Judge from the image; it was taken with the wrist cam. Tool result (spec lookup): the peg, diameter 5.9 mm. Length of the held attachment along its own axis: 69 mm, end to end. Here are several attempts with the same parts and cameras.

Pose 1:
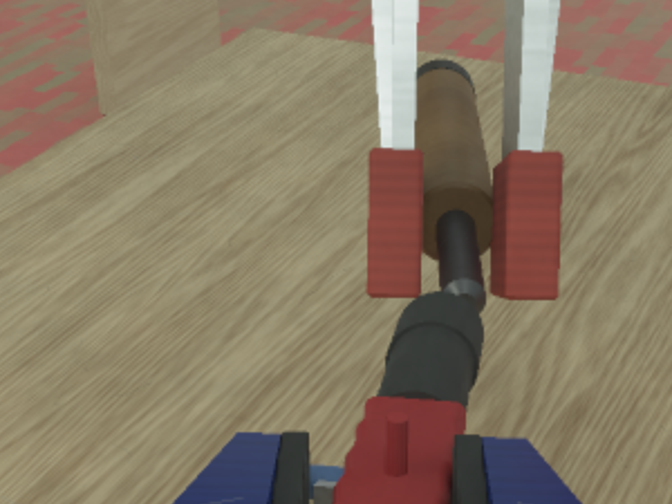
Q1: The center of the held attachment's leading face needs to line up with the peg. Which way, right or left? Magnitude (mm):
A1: right, 3.3 mm
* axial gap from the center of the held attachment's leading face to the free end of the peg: 8.3 mm

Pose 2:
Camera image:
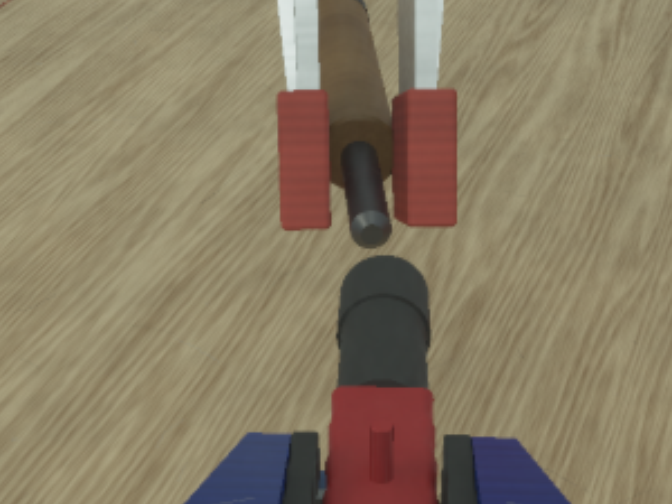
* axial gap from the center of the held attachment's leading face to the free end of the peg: 25.2 mm

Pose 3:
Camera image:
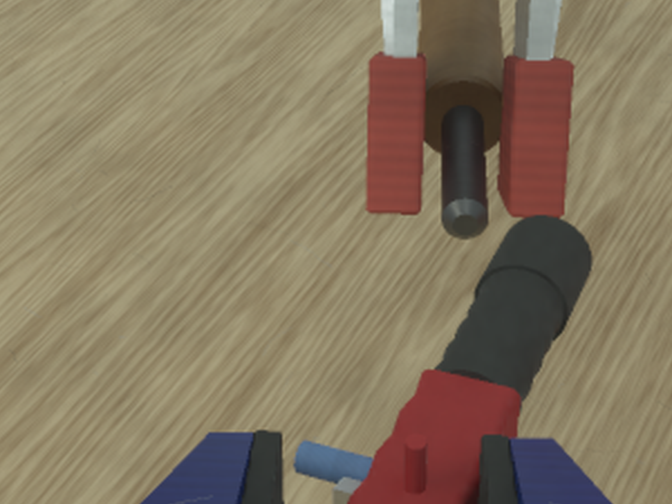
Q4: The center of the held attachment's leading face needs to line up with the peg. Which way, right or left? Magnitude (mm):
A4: left, 9.5 mm
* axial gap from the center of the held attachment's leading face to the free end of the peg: 10.8 mm

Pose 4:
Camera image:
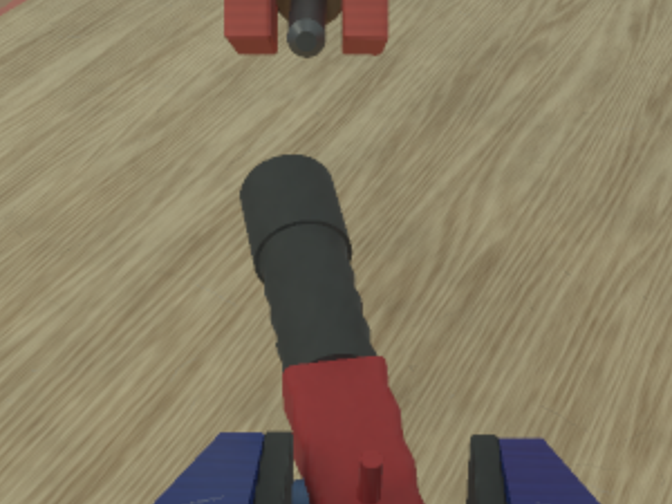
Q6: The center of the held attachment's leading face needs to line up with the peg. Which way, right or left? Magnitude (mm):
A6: right, 1.2 mm
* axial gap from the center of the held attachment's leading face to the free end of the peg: 55.9 mm
